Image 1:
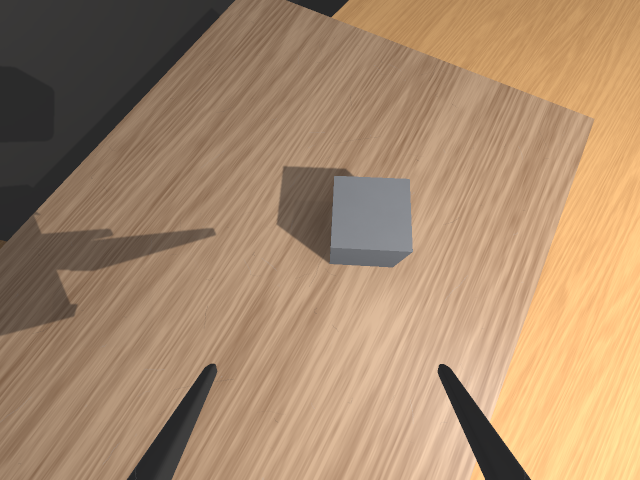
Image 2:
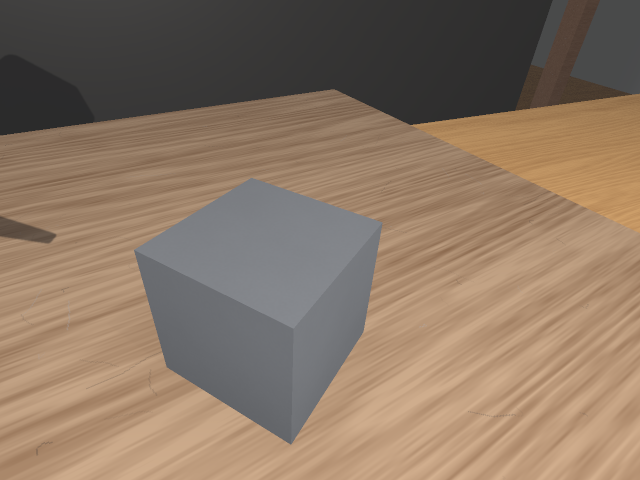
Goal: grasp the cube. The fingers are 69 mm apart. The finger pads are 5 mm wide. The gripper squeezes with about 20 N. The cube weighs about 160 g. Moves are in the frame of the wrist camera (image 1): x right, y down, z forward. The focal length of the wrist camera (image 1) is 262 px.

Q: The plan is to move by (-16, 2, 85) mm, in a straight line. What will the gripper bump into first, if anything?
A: Nothing

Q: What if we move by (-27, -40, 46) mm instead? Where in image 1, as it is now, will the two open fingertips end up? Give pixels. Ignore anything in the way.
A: (197, 240) and (338, 239)

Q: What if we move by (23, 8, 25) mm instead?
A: (297, 358) and (466, 358)
